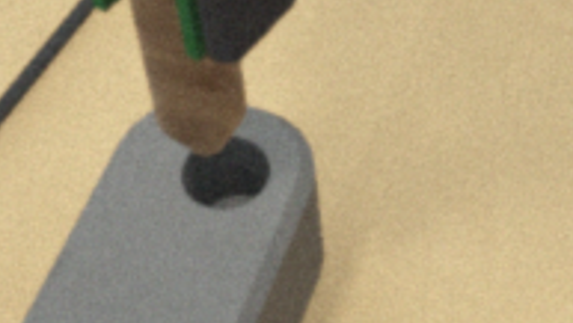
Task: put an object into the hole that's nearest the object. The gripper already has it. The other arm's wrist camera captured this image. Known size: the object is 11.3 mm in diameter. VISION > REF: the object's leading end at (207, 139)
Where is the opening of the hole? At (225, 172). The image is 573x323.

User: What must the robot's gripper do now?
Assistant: Shift the object 2 mm right. Then slide it straight in.

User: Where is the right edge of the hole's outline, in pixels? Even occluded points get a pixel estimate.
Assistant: (269, 163)

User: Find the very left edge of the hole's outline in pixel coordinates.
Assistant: (181, 181)

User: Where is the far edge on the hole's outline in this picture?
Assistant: (219, 137)

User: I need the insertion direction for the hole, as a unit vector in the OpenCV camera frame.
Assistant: [0.04, 0.68, 0.73]

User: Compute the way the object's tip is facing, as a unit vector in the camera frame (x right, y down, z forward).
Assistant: [0.04, 0.67, 0.74]

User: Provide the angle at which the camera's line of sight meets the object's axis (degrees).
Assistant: 37 deg

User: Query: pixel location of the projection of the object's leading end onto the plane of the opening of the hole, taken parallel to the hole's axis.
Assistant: (213, 173)
